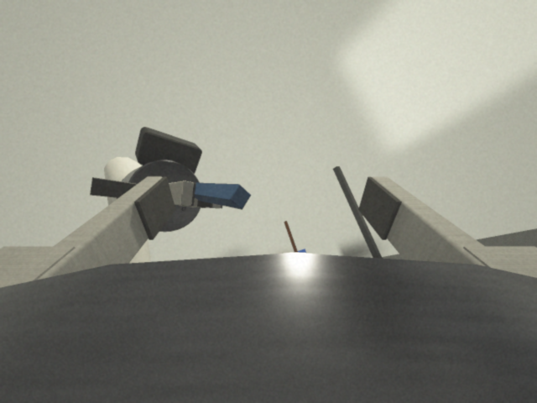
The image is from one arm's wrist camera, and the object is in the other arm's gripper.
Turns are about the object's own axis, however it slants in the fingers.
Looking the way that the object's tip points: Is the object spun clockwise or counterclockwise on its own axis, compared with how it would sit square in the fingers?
Counterclockwise
